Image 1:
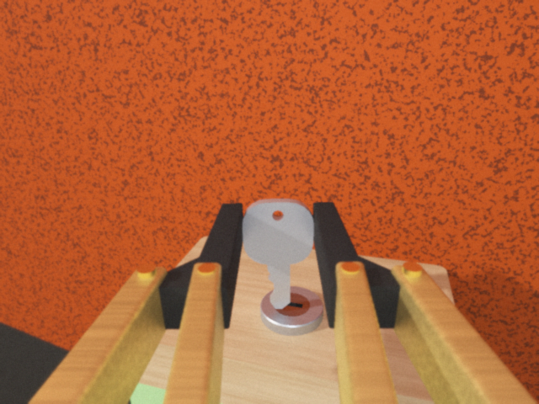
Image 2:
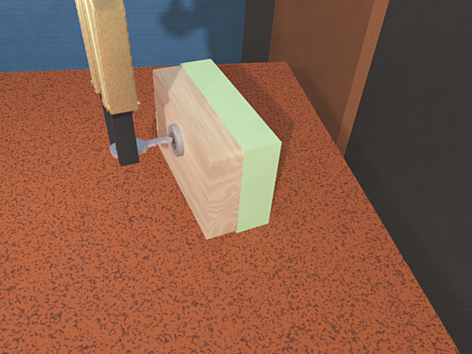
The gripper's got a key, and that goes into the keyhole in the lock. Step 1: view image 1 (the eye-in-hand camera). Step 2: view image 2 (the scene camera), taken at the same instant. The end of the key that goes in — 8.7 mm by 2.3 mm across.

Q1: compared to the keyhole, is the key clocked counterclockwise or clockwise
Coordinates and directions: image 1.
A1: counterclockwise
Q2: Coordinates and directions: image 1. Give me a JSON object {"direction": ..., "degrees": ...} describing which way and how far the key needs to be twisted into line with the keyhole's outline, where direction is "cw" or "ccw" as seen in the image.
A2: {"direction": "cw", "degrees": 15}
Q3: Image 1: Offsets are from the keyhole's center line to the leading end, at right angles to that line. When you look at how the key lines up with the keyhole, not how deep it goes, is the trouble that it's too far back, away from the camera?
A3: No
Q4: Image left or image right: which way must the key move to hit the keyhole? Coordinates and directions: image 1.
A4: Image right
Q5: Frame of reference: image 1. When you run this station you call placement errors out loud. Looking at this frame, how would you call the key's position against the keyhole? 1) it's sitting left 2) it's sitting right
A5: 1
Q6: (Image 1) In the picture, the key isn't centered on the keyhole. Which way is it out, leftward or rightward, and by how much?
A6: Leftward, 5 mm
